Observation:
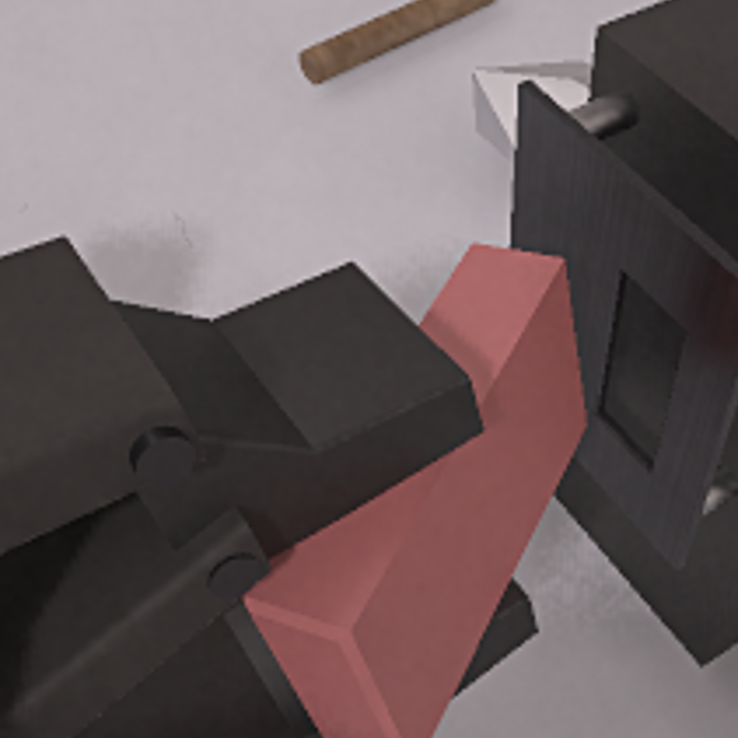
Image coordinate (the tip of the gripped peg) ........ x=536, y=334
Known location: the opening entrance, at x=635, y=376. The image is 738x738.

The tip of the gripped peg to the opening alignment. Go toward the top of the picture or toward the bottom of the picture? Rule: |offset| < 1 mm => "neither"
down
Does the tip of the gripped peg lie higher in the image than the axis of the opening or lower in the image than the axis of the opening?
higher
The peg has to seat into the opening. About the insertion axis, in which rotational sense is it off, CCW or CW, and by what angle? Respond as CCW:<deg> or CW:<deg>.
CCW:11
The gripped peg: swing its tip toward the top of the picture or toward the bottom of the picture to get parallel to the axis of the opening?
down
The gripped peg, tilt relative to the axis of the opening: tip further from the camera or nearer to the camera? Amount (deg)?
further, 18°
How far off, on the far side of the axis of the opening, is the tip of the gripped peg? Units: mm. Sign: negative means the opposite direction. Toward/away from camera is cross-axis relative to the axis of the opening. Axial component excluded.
-6.9
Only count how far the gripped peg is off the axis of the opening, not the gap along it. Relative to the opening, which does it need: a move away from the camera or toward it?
away
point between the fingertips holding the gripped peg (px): x=451, y=459
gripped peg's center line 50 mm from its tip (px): x=333, y=693
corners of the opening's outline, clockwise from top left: x=618, y=269, x=683, y=331, x=649, y=472, x=595, y=413
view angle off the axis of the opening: 61°
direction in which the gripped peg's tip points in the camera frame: [0.41, -0.73, 0.55]
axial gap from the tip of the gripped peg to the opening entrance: 13.0 mm
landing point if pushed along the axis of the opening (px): x=621, y=291
